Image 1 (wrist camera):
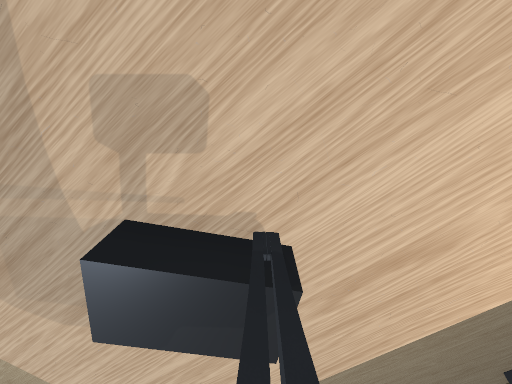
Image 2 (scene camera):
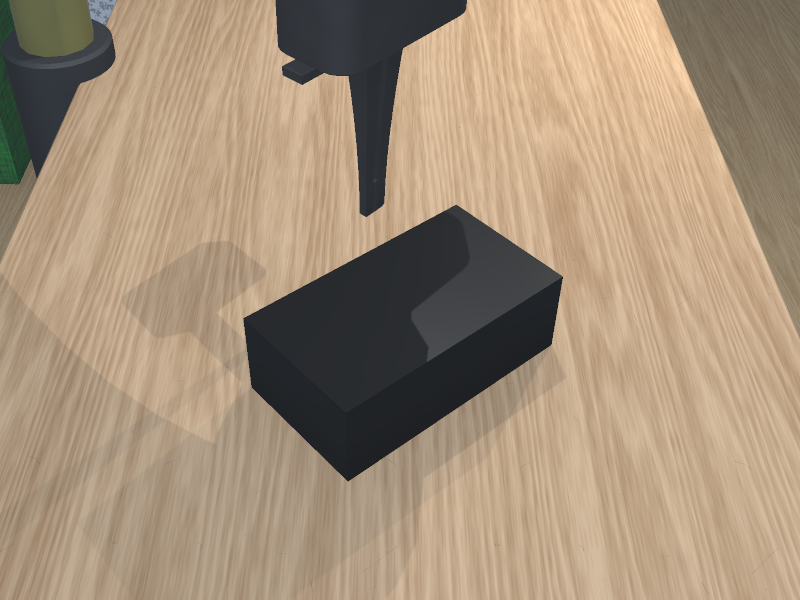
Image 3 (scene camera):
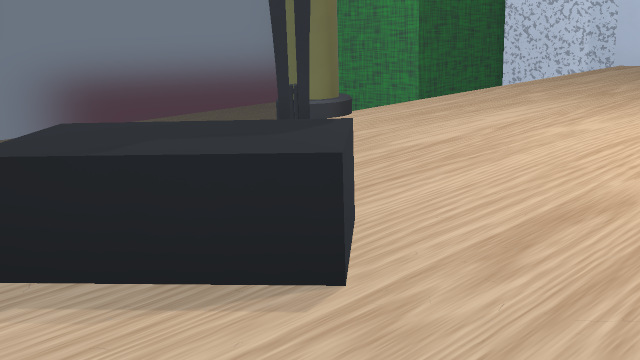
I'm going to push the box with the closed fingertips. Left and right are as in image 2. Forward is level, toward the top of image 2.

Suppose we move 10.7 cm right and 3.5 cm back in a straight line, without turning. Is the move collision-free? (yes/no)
no
